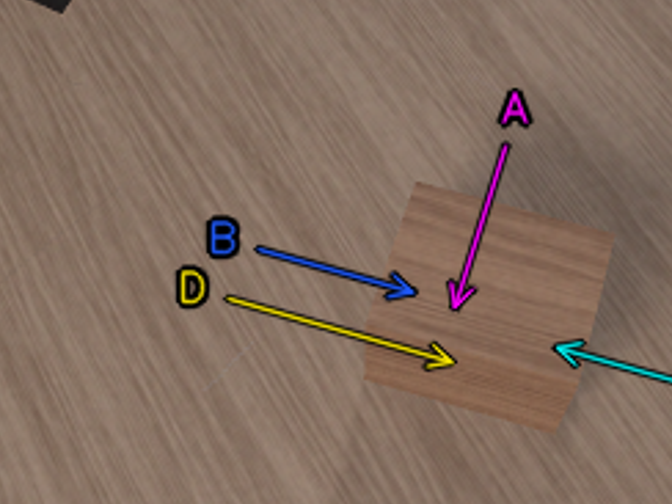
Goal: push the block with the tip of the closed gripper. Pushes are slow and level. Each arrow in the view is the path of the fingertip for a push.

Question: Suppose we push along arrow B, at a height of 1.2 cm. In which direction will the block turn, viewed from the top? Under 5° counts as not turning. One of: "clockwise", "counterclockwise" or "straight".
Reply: straight
